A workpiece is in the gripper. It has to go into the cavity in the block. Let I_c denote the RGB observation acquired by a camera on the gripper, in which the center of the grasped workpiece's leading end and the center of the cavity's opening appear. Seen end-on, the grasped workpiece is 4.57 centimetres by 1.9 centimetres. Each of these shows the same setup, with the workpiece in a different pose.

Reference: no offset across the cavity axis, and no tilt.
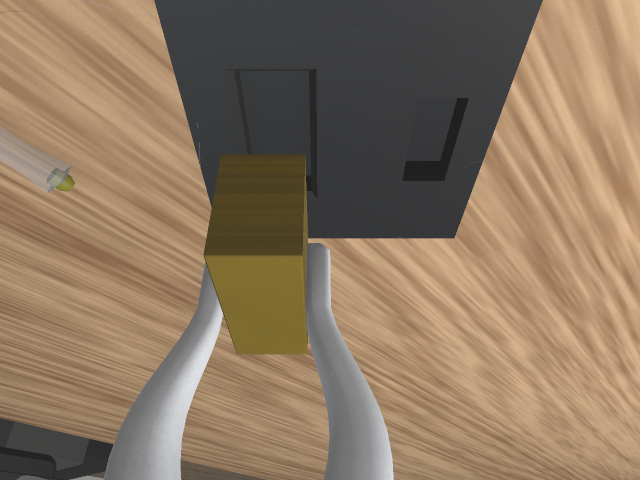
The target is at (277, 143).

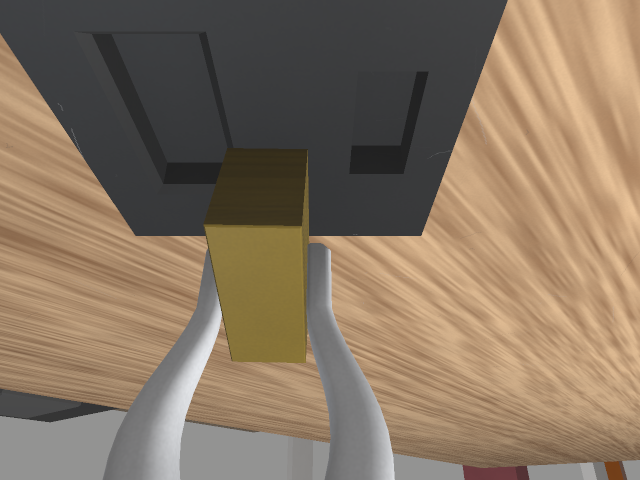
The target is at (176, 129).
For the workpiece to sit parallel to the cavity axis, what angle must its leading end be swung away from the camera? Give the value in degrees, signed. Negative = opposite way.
-18
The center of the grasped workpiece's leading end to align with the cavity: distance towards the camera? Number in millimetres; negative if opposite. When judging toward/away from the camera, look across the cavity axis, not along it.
22.4

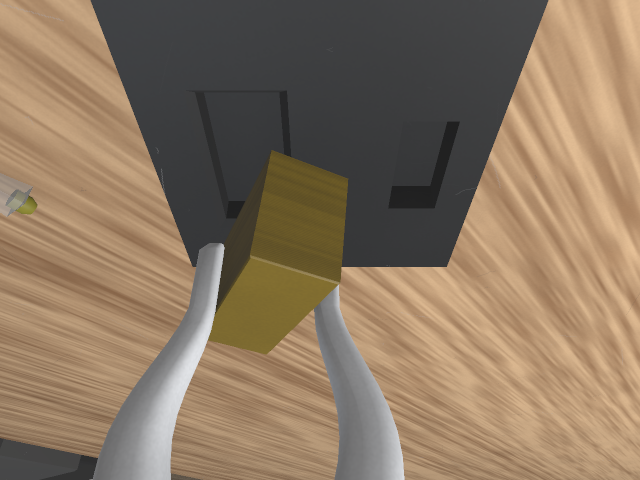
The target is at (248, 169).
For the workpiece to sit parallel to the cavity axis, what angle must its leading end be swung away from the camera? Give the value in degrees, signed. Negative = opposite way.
3
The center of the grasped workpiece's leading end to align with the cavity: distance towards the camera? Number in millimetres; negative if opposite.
3.8

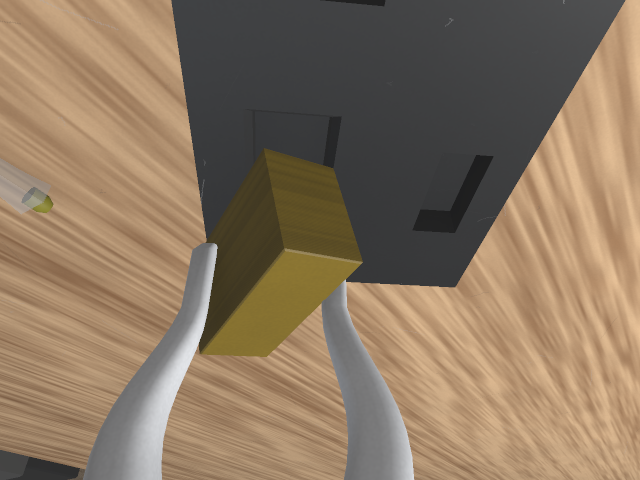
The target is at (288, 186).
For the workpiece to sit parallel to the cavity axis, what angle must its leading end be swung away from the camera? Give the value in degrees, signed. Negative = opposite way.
1
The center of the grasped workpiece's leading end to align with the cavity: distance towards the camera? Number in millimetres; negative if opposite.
-0.2

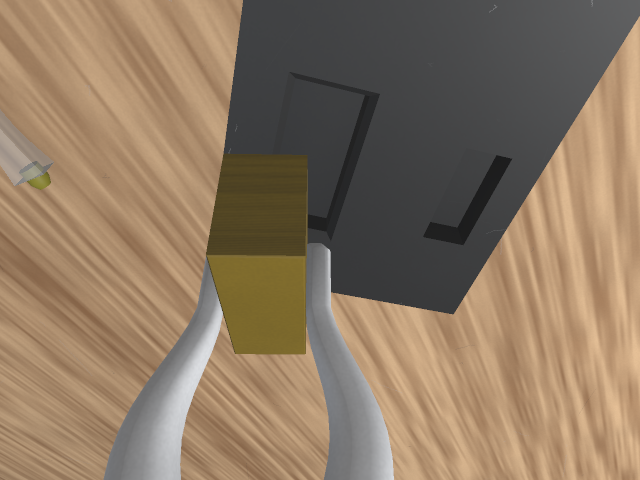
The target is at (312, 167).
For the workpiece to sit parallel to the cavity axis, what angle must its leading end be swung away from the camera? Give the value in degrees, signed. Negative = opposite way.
14
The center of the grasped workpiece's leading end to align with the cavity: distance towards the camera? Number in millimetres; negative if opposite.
6.4

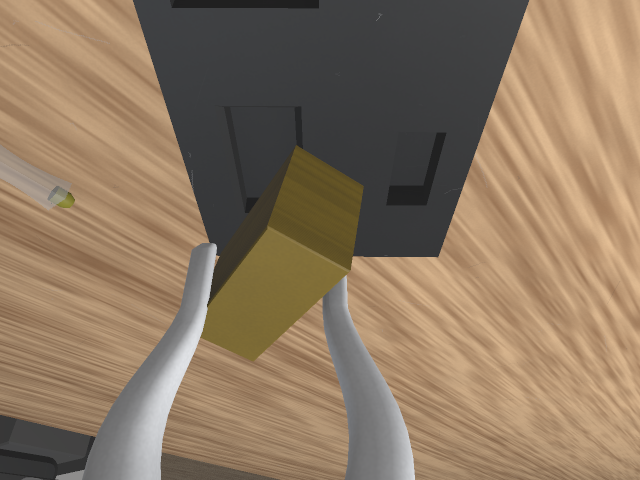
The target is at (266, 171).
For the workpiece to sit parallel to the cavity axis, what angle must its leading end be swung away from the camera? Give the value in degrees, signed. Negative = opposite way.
-9
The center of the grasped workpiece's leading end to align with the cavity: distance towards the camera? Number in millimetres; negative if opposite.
-10.2

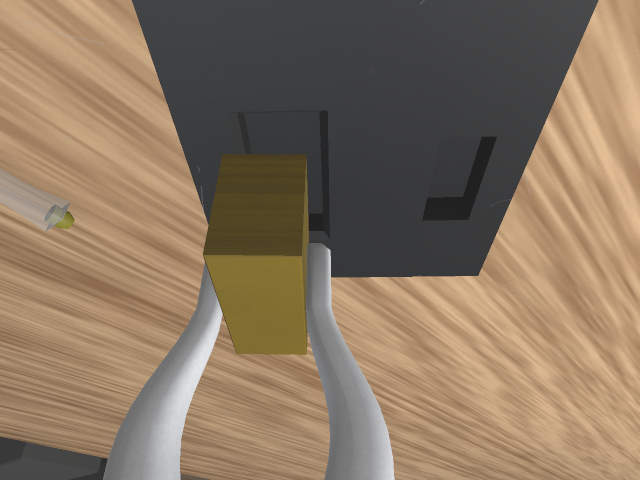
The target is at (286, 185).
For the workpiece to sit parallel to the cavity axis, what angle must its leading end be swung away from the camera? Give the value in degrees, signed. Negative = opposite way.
0
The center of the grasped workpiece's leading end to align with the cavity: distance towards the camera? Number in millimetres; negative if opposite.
1.3

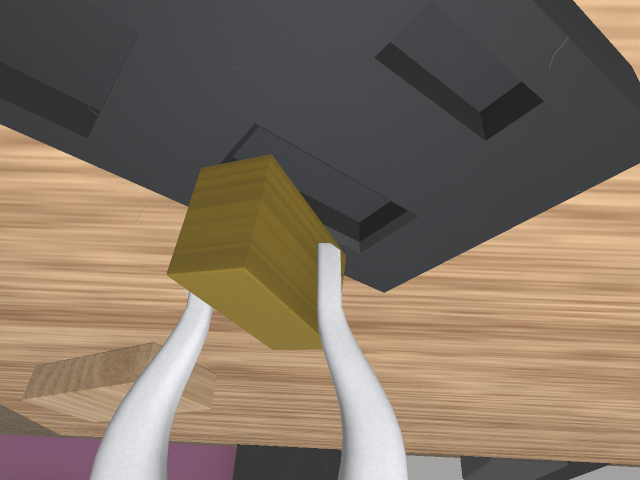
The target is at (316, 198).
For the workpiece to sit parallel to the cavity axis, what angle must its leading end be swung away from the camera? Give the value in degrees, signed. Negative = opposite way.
4
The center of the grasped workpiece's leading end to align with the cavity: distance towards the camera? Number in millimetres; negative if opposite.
5.6
